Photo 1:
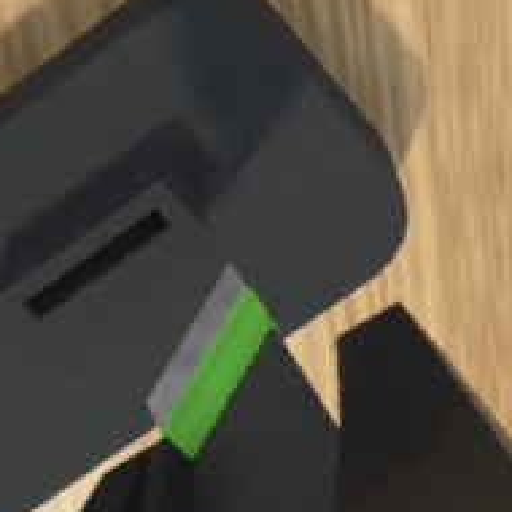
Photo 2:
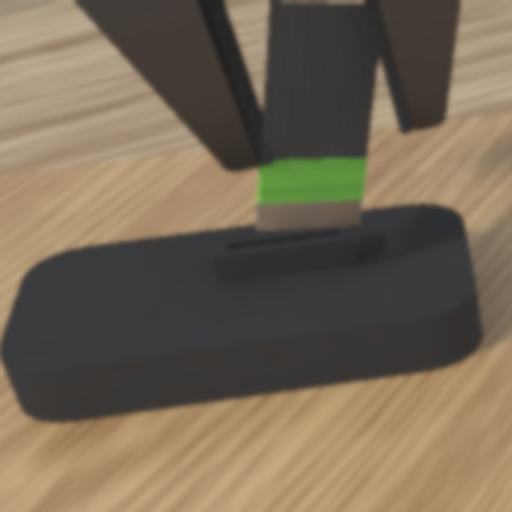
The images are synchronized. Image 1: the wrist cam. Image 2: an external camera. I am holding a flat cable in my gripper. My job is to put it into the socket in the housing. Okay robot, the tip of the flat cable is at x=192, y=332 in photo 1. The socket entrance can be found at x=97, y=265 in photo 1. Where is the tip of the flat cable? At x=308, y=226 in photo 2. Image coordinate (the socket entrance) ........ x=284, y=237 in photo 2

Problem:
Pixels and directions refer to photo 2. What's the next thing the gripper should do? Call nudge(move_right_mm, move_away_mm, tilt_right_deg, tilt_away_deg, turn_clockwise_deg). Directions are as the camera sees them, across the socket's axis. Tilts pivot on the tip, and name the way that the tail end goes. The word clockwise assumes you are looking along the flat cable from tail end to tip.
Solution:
nudge(-3.6, 8.7, -15, 8, 18)
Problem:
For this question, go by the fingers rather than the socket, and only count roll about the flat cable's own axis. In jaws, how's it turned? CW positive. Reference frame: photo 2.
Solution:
-17°
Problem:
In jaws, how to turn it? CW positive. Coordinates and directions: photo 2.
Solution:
+17°
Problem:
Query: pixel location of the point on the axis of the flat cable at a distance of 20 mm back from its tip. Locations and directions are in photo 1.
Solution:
x=274, y=495
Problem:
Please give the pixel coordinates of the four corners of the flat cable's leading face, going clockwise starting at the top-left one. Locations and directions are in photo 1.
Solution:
x=229, y=262, x=237, y=265, x=155, y=403, x=147, y=400
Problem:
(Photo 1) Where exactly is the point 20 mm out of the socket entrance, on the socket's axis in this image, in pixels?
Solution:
x=76, y=439
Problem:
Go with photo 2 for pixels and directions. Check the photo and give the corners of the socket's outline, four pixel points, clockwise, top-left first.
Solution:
x=229, y=241, x=339, y=227, x=339, y=234, x=228, y=248
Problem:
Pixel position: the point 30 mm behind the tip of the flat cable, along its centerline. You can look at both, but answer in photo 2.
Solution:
x=328, y=5
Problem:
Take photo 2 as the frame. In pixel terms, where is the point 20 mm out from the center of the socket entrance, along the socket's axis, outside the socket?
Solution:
x=250, y=97
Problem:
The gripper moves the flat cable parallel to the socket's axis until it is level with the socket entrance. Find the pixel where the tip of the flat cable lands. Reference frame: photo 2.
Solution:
x=316, y=260
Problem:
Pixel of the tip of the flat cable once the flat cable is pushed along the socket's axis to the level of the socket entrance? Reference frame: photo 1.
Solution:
x=191, y=295
